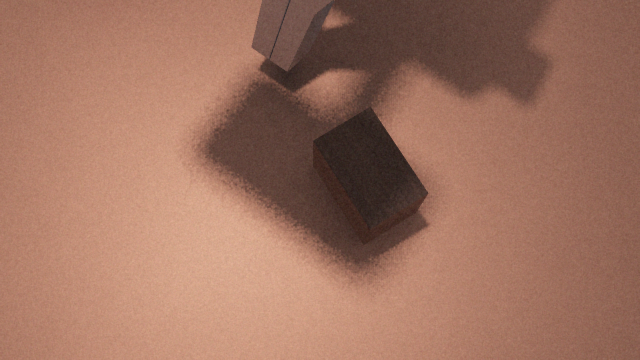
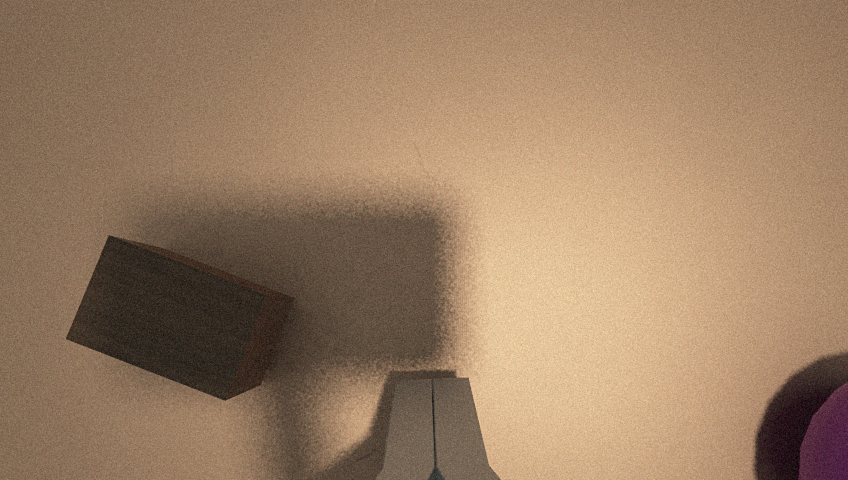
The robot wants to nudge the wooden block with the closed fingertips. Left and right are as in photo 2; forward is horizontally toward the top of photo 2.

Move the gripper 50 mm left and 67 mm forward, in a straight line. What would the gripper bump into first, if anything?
The wooden block

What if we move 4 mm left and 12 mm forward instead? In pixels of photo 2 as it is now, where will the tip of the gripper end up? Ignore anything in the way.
(415, 357)

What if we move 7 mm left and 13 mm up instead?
(402, 416)
